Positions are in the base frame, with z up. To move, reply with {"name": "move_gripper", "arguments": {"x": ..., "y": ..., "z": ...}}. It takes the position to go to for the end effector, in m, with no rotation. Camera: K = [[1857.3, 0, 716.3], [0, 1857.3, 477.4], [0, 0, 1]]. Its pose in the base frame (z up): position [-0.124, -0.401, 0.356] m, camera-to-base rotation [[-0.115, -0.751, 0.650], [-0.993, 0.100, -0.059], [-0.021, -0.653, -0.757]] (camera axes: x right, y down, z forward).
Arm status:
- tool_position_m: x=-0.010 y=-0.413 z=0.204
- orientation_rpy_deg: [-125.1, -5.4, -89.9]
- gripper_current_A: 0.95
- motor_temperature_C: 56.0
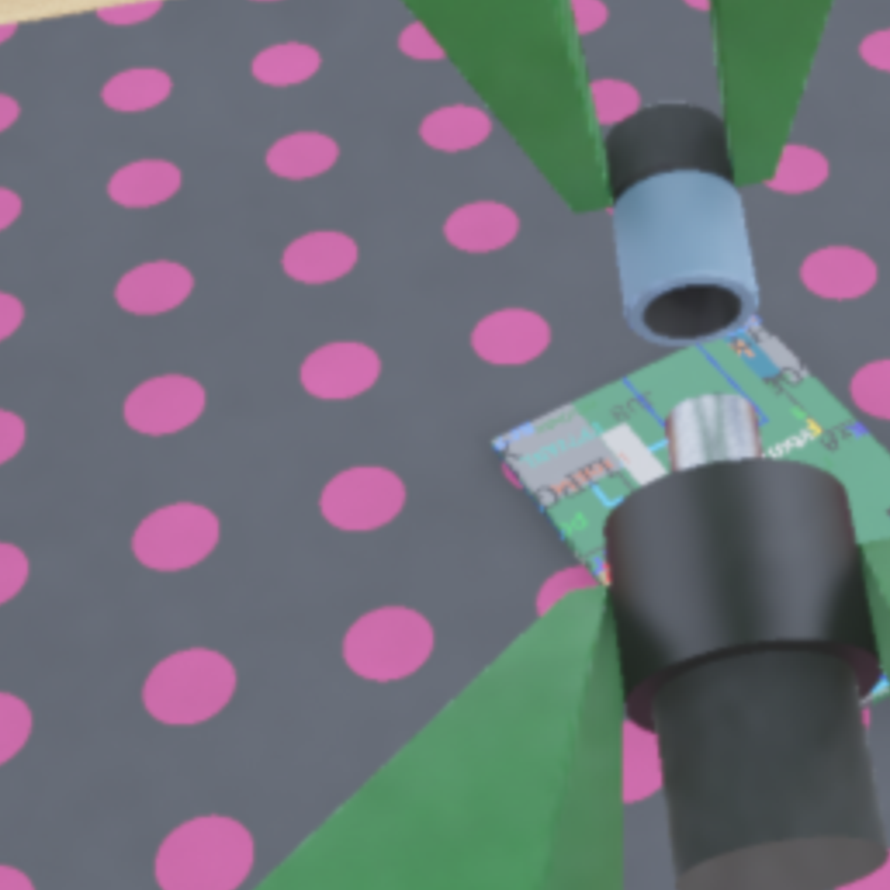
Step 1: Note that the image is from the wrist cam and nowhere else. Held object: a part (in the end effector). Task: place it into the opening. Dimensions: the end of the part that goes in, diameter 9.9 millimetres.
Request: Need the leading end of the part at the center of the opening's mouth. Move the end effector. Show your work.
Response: Now at x=-0.010 y=-0.413 z=0.204
Move by x=0.009 y=0.001 z=0.007
x: -0.010 + 0.009 = -0.001
y: -0.413 + 0.001 = -0.412
z: 0.204 + 0.007 = 0.211
Answer: {"name": "move_gripper", "arguments": {"x": -0.001, "y": -0.412, "z": 0.211}}
